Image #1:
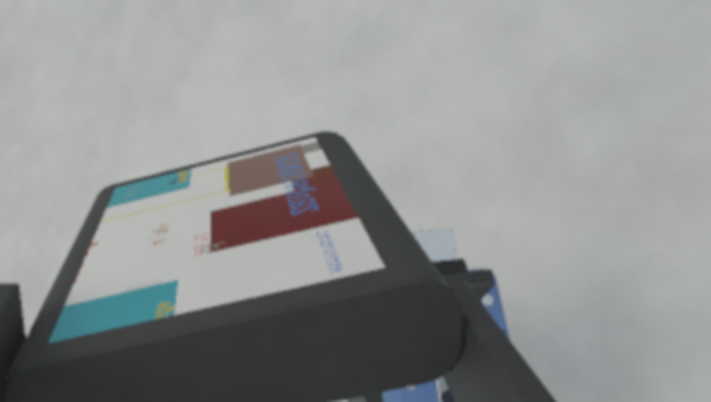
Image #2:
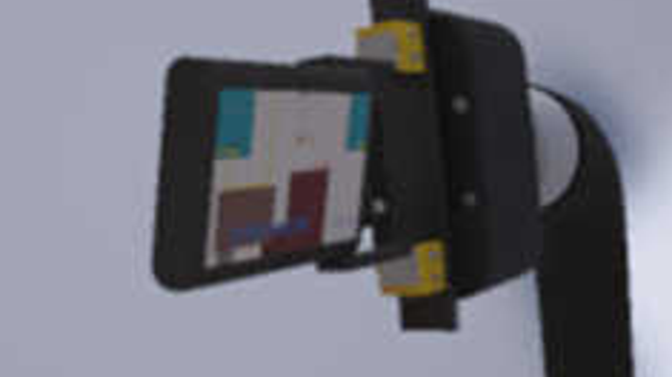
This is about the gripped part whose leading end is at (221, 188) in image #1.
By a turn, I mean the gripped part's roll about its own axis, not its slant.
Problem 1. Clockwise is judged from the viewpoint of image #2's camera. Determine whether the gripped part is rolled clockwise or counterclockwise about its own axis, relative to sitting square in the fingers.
Clockwise
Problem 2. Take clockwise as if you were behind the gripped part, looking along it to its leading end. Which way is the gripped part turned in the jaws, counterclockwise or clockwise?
Counterclockwise
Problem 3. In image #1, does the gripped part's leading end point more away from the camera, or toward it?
Away
